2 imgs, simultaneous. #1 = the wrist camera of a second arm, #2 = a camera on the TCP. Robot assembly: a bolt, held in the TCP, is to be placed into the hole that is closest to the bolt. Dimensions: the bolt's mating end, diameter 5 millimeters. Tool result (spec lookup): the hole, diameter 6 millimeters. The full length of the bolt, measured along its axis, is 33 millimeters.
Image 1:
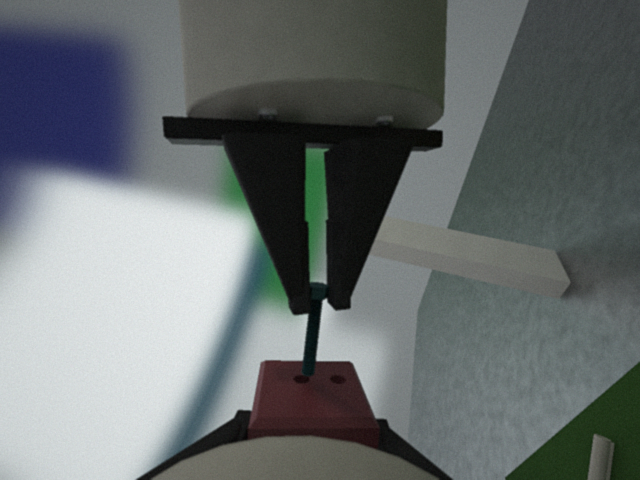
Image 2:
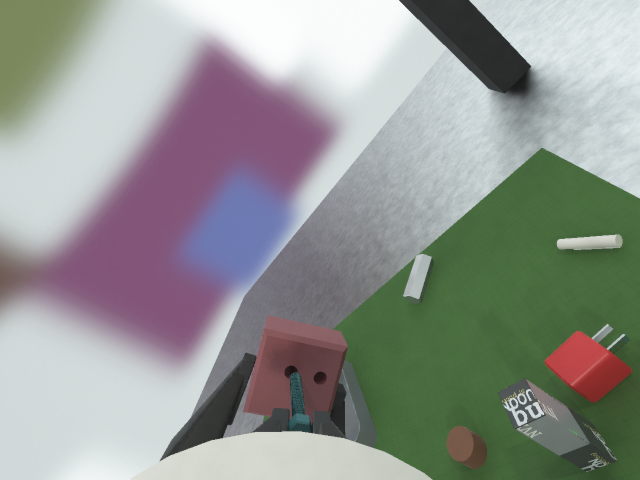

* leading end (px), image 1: [307, 372]
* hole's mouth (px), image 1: [301, 379]
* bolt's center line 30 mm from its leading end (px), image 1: [317, 294]
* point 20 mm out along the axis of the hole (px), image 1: [305, 326]
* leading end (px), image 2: [295, 377]
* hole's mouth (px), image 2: [291, 372]
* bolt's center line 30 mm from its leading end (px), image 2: [299, 426]
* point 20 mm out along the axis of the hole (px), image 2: [291, 397]
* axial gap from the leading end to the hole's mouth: 3 mm
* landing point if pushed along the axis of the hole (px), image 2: [295, 374]
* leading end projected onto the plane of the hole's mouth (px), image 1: [307, 380]

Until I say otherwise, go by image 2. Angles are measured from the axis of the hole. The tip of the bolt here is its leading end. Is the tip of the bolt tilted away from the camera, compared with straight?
No

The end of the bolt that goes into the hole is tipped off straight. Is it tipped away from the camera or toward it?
toward

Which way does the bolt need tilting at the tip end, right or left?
Right

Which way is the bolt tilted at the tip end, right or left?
Left

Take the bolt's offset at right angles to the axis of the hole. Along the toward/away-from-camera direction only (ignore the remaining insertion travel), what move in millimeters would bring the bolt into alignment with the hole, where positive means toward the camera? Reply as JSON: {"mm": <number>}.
{"mm": 1}

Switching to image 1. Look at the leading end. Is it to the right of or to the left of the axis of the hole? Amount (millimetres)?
right, 2 mm
